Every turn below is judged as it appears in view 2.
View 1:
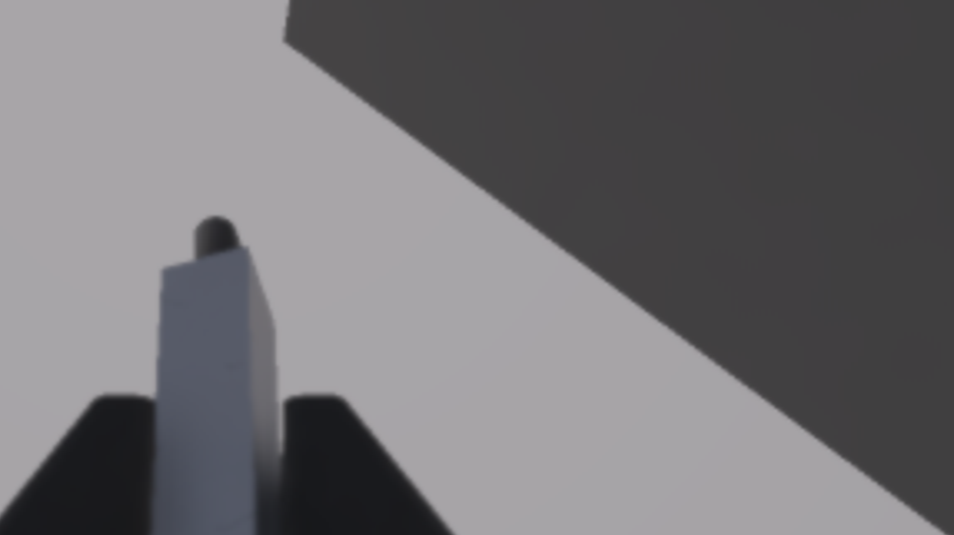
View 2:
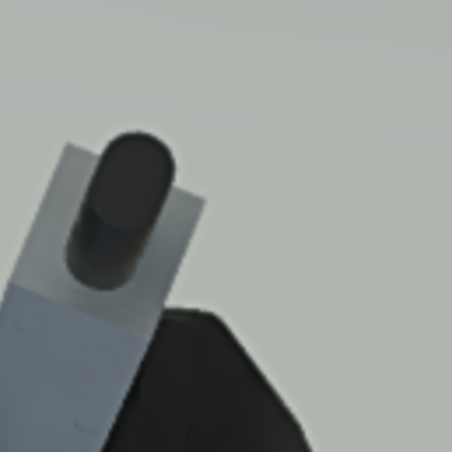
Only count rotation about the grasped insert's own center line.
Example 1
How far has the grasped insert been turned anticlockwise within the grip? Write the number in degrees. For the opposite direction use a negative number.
-17
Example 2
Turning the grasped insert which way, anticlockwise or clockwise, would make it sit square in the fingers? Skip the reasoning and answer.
Anticlockwise
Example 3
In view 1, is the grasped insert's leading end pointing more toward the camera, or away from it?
Away
